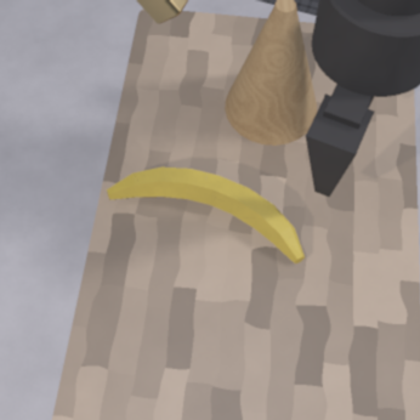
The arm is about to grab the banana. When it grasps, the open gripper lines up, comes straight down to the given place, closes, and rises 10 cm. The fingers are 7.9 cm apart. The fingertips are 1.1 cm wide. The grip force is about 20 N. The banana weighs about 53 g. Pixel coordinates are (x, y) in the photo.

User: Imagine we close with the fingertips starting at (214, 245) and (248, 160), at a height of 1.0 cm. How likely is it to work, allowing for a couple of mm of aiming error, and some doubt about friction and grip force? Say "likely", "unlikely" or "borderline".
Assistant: borderline
